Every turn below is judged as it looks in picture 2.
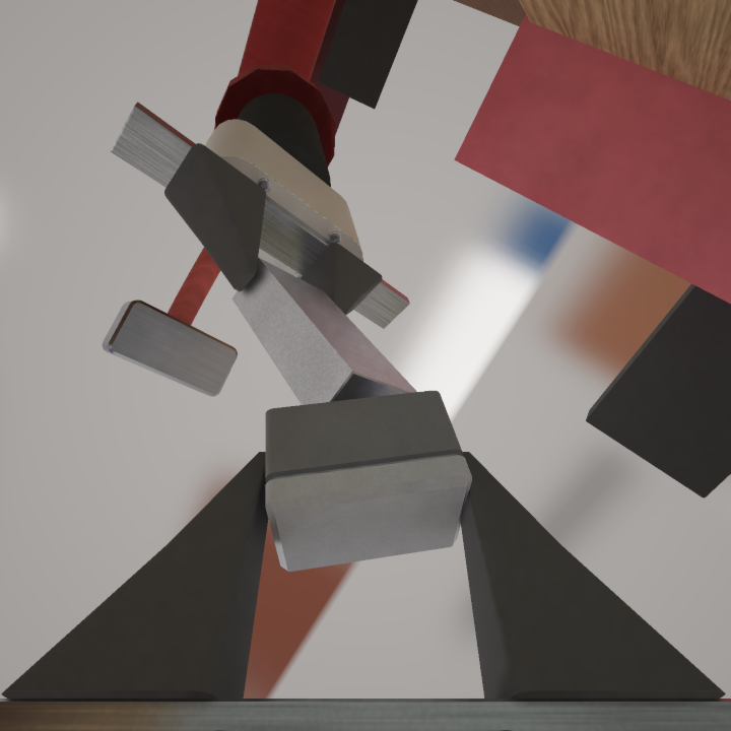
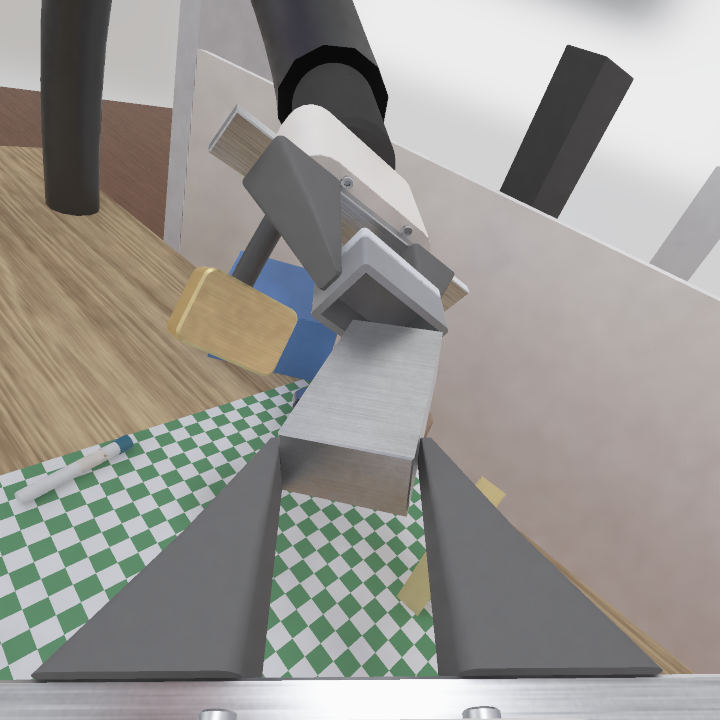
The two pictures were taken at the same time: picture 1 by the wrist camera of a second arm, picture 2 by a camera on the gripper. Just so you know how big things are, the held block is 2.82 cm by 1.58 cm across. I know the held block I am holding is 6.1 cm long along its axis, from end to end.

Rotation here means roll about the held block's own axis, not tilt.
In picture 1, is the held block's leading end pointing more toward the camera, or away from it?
toward
